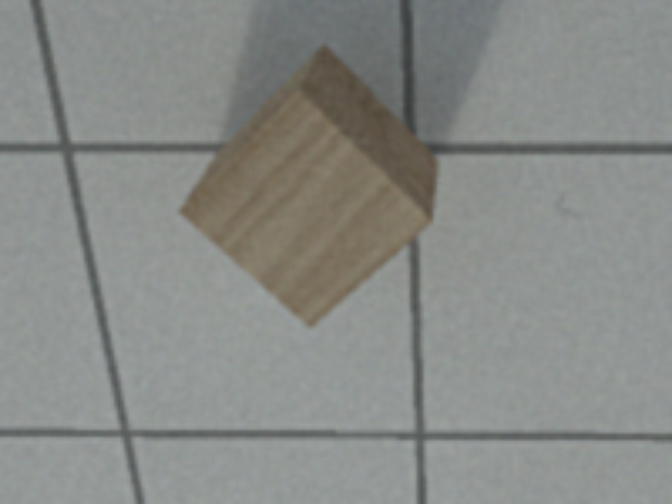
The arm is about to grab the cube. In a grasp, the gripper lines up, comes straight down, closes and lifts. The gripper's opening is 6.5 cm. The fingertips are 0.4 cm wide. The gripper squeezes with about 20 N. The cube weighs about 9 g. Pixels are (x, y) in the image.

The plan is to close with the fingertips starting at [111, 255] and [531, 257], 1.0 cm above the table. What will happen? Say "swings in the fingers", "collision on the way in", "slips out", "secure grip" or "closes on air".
slips out
